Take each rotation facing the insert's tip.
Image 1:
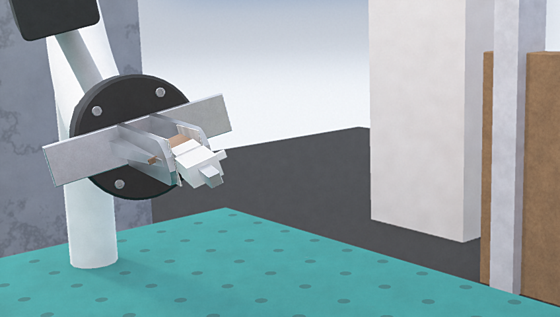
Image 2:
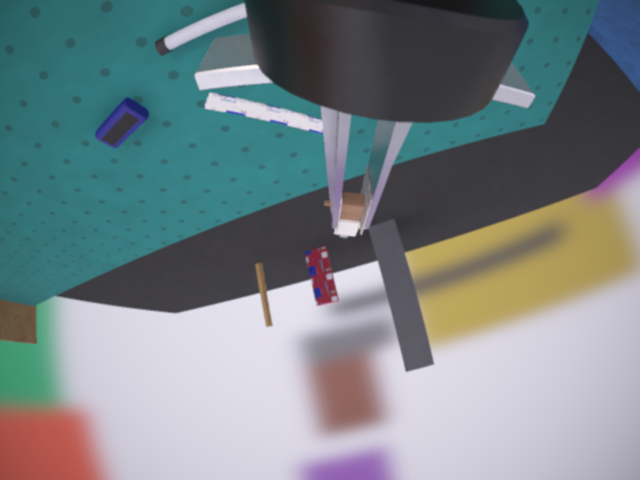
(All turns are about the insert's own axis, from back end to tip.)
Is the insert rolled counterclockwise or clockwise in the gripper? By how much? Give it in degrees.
7° counterclockwise
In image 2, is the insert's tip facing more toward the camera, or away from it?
Away
